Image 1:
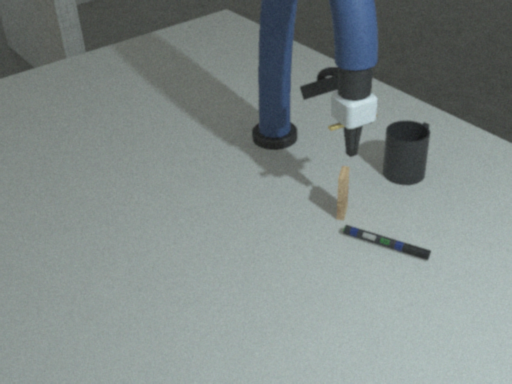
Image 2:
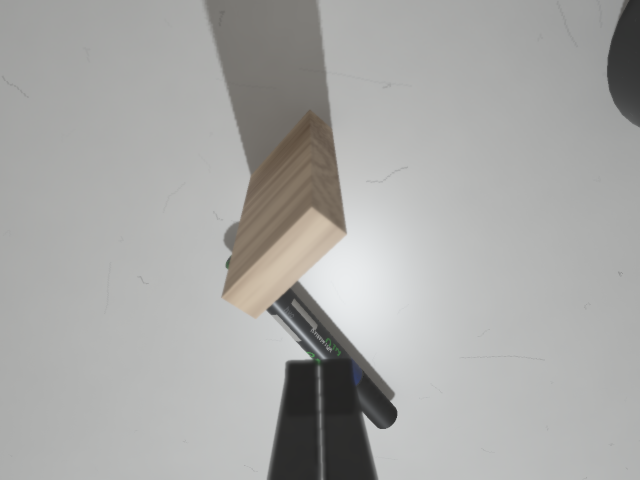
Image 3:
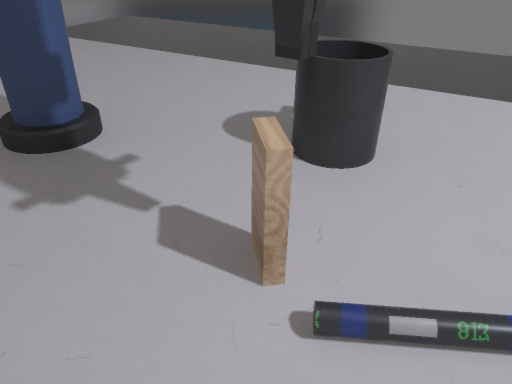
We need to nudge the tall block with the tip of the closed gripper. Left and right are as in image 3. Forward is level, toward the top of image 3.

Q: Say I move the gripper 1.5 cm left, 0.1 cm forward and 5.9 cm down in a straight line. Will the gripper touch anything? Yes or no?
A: Yes
